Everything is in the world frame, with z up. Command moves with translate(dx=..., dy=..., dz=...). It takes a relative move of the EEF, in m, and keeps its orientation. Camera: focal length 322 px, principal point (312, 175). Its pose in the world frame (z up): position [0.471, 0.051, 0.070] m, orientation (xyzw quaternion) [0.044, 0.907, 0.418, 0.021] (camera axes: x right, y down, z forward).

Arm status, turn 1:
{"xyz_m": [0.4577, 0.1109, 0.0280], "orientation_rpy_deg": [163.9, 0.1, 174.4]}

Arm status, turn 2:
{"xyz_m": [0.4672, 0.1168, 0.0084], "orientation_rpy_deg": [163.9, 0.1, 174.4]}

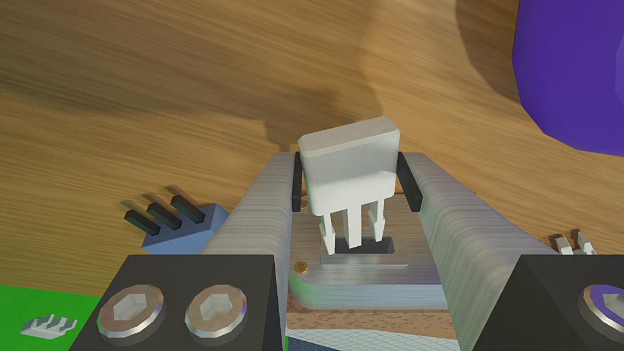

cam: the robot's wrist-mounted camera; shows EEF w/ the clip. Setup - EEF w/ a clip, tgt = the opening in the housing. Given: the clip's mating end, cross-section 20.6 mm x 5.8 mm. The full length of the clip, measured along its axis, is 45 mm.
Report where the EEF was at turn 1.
[0.4577, 0.1109, 0.0280]
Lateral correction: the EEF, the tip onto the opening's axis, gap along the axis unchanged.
translate(dx=-0.0040, dy=0.0004, dz=-0.0006)
